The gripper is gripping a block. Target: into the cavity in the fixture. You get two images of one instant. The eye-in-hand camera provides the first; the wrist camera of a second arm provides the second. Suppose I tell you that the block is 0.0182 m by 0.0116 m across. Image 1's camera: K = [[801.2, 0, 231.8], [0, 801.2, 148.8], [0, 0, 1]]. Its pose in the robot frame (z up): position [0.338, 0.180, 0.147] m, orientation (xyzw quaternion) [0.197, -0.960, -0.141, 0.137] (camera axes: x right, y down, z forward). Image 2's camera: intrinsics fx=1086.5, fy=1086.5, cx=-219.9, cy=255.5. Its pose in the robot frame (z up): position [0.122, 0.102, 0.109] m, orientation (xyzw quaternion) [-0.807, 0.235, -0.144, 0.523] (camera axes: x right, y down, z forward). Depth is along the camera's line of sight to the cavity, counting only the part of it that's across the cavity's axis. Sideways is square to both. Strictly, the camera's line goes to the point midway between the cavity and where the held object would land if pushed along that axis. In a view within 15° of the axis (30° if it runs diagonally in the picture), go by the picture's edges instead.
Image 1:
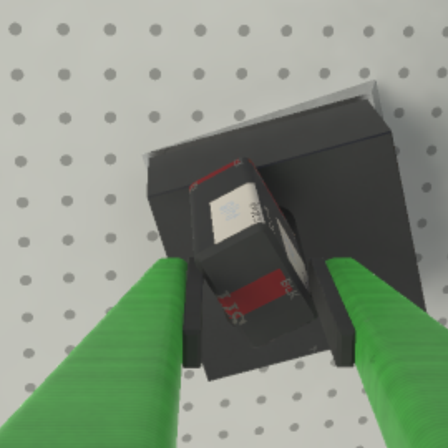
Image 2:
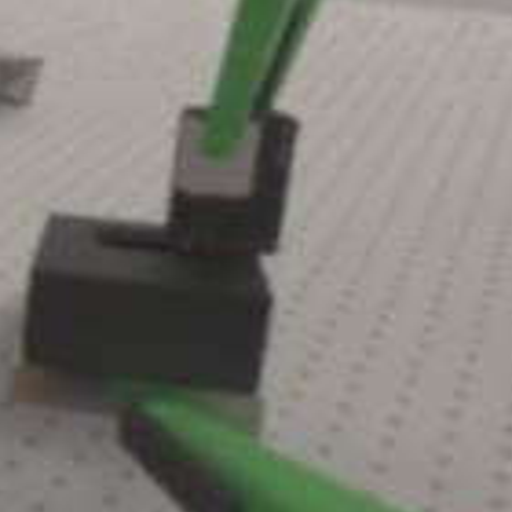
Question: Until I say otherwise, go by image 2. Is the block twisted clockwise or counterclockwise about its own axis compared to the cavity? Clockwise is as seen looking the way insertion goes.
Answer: Counterclockwise
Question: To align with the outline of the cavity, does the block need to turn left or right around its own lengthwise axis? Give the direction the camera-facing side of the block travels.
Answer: Left
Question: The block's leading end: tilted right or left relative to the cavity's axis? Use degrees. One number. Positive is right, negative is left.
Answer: 0.0
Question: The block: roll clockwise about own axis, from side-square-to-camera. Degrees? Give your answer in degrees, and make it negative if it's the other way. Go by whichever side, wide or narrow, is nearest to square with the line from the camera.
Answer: -19.2
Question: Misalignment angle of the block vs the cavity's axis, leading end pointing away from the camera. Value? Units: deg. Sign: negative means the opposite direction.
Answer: 0.0
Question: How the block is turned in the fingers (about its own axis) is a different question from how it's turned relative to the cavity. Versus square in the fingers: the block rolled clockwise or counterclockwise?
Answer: Counterclockwise
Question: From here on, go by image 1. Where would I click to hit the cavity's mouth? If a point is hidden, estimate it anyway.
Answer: (259, 269)
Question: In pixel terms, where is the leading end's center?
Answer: (242, 211)
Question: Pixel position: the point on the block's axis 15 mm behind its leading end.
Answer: (251, 254)
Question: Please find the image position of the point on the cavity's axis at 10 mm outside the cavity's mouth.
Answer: (266, 300)
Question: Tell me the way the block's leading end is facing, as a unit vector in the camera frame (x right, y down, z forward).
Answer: [-0.08, -0.36, 0.93]
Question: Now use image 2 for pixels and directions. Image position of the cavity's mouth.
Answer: (152, 241)
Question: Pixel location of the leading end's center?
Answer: (219, 247)
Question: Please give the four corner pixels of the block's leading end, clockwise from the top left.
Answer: (167, 237), (254, 241), (273, 256), (181, 252)
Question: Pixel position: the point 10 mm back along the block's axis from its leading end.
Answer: (227, 195)
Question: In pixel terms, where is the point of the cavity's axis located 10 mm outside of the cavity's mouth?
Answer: (159, 189)
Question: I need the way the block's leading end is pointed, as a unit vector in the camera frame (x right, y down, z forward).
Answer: [-0.03, 0.96, 0.29]
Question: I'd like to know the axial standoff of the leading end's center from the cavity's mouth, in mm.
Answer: 0
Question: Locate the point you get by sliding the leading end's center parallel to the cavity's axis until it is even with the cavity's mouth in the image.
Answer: (219, 247)
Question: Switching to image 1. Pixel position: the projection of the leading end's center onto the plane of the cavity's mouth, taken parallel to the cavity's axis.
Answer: (242, 210)
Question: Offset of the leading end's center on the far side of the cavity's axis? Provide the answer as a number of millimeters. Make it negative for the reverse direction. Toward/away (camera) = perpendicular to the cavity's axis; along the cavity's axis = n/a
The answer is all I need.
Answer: -12
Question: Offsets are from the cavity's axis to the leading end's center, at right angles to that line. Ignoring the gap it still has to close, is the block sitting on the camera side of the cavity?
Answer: Yes
